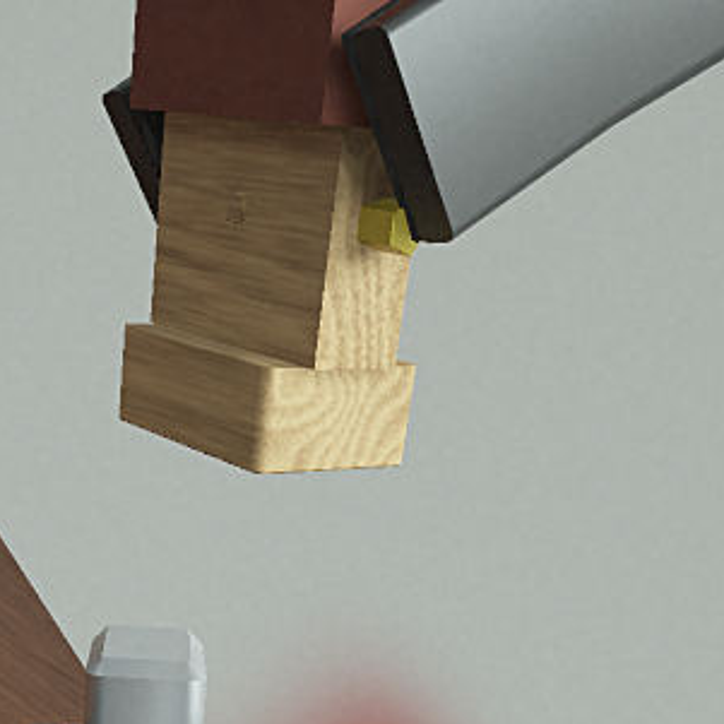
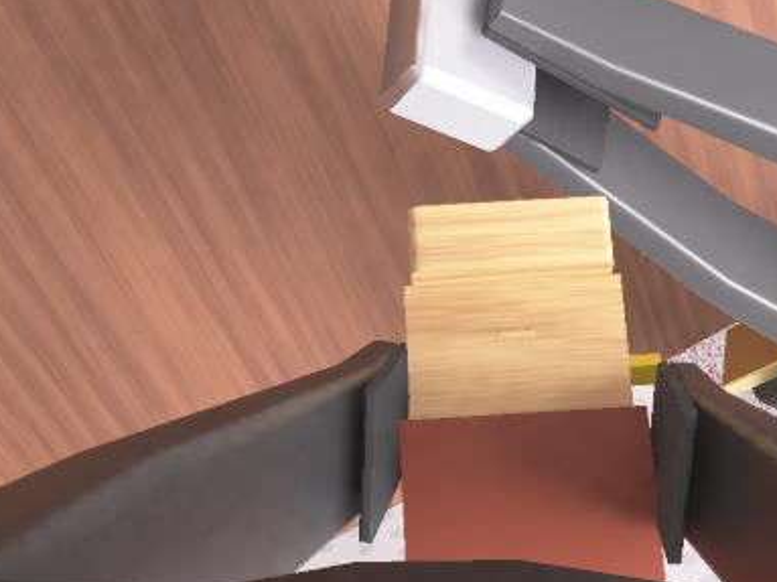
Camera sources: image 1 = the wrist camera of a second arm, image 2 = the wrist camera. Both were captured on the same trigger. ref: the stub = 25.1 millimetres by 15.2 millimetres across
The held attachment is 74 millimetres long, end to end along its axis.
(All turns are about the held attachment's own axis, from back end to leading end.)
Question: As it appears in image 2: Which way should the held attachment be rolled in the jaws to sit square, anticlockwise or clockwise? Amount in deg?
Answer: 0°
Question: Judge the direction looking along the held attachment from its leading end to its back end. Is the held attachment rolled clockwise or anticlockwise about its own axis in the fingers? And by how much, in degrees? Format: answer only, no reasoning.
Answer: 0°
